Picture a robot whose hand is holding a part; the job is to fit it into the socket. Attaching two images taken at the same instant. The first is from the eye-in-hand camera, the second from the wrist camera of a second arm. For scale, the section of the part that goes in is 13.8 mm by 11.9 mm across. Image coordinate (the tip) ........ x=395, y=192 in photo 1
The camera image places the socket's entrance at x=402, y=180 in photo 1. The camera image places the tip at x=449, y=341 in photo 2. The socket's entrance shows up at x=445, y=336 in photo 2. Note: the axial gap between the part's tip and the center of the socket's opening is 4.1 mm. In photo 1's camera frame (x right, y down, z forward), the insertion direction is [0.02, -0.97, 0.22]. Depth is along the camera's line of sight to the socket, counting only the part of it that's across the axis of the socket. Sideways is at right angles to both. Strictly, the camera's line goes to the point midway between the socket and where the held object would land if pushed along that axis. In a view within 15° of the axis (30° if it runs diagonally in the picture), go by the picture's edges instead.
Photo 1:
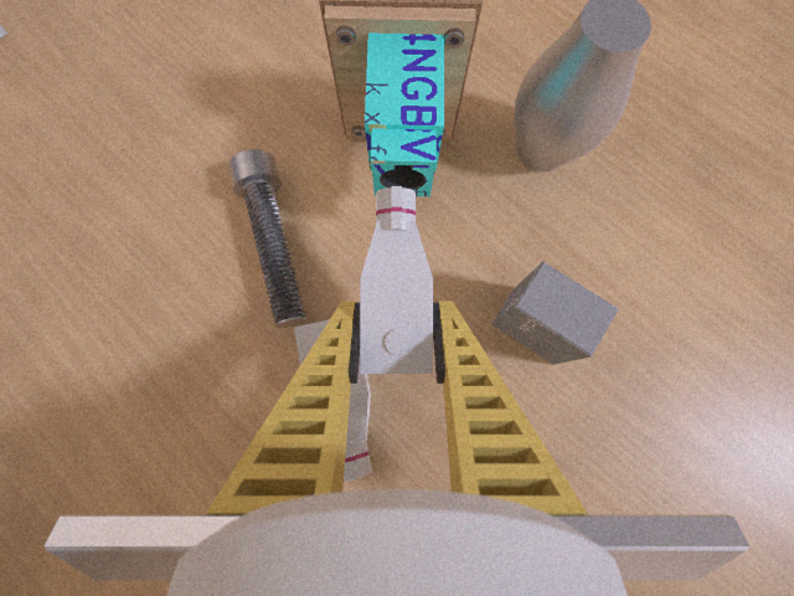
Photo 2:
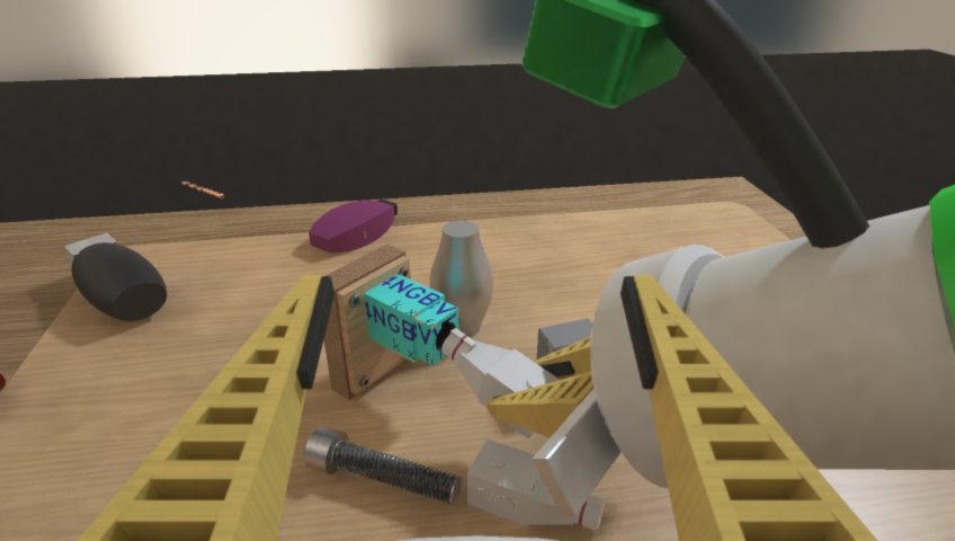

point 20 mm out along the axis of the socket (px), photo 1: x=401, y=242
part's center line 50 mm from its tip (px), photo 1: x=395, y=358
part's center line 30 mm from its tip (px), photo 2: x=502, y=379
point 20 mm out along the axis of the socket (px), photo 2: x=480, y=353
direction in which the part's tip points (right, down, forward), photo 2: [-0.78, -0.50, 0.39]
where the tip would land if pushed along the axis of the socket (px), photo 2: x=443, y=338
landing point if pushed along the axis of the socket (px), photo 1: x=396, y=179
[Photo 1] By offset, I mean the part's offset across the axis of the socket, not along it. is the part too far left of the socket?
yes
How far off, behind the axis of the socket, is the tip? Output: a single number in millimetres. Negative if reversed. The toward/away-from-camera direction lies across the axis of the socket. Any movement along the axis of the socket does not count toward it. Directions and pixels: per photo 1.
-0.4
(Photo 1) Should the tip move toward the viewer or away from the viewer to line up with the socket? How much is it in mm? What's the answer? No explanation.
away, 0.4 mm
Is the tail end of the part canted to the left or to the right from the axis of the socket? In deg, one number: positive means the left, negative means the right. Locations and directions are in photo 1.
-1
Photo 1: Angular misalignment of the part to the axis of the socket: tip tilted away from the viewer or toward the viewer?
toward
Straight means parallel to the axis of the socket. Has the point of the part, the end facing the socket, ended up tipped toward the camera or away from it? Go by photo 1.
Toward the camera
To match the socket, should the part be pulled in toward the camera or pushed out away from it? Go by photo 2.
Pushed out
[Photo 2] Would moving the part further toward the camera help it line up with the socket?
No
